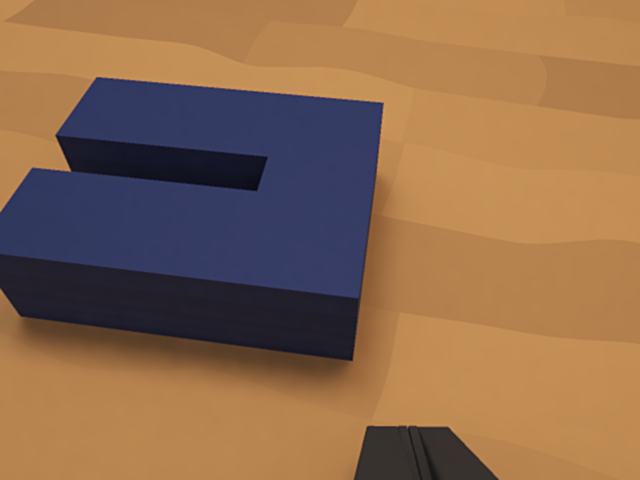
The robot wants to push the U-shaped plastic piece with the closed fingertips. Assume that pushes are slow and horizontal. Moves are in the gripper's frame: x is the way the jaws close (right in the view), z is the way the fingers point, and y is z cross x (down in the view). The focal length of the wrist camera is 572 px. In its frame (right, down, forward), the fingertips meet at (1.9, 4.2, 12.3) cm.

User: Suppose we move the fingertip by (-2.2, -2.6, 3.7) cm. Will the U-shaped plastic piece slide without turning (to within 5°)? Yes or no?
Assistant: No
